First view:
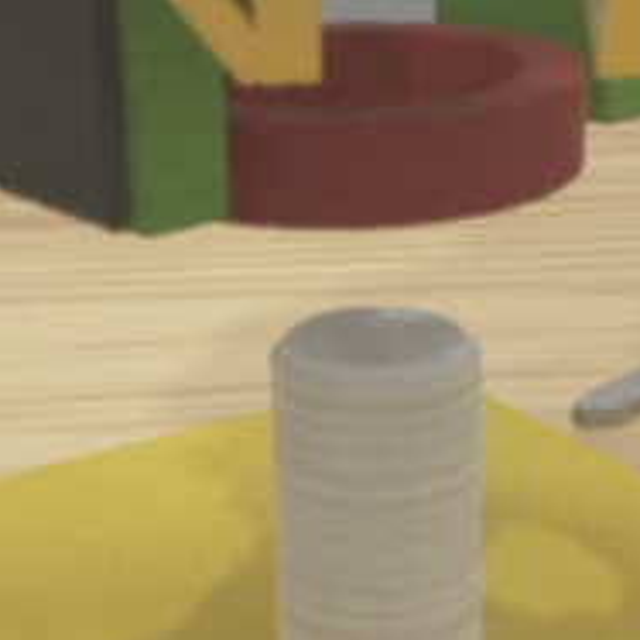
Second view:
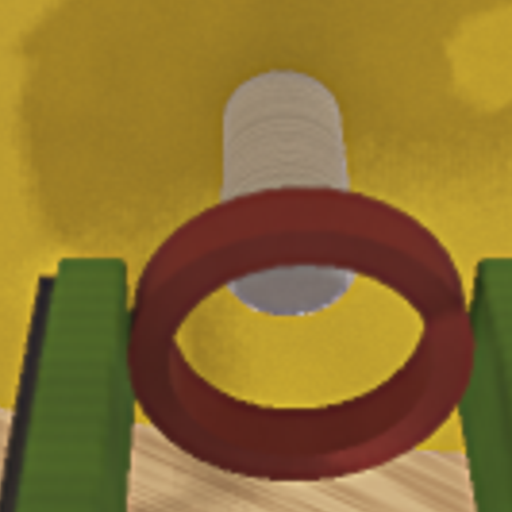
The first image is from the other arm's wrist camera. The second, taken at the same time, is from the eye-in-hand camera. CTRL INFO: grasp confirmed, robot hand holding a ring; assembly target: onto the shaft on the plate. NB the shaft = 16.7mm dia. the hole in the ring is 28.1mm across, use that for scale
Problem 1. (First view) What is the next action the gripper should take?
It's lined up and straight, so push it straight on.
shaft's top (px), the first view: [375, 334]
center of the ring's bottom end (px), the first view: [345, 162]
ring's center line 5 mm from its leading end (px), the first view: [343, 99]
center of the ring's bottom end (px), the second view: [299, 320]
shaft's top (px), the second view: [289, 272]
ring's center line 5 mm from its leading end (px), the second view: [300, 351]
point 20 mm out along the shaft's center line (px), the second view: [295, 390]
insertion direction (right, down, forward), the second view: [0.00, -0.67, 0.74]
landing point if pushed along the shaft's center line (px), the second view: [294, 247]
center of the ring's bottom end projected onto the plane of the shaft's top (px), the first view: [348, 320]
